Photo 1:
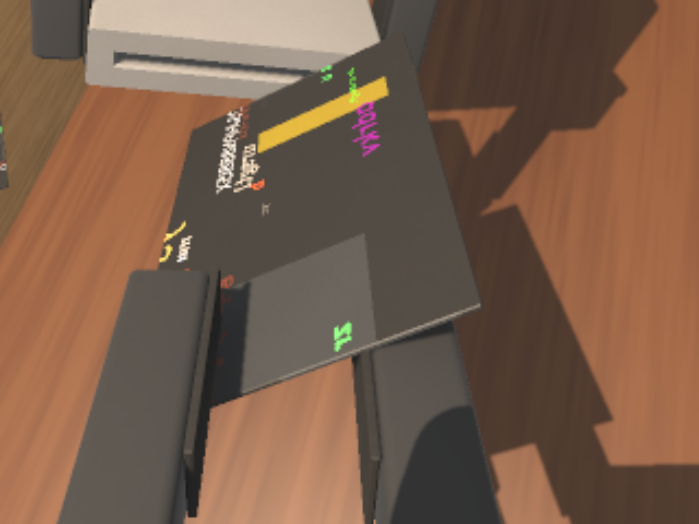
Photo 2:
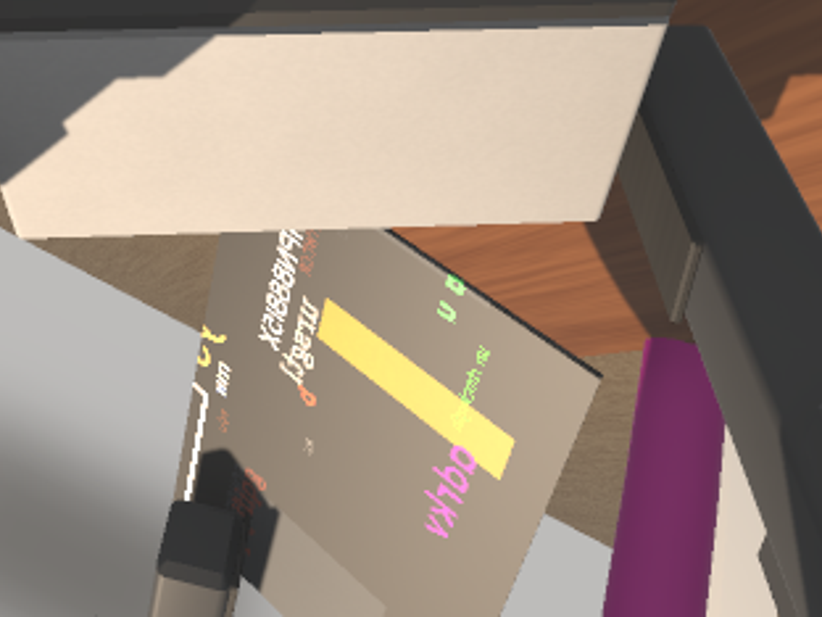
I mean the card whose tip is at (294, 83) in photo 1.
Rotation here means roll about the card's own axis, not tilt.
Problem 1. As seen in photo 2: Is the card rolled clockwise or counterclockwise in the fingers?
clockwise

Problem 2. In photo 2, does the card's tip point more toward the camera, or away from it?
toward

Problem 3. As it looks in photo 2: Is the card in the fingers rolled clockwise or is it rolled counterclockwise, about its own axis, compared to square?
clockwise

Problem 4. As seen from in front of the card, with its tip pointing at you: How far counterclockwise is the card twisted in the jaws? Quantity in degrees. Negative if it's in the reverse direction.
-29
